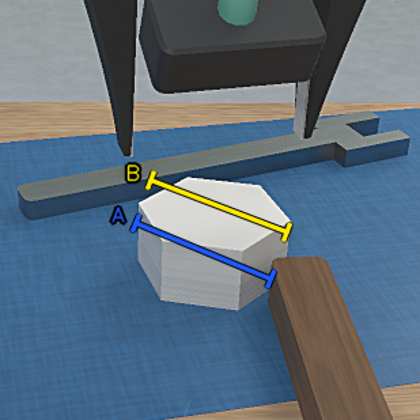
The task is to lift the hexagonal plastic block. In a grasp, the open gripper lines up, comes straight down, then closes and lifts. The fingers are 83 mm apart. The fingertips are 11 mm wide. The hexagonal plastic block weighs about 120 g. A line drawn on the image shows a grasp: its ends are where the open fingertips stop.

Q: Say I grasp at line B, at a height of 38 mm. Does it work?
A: No.
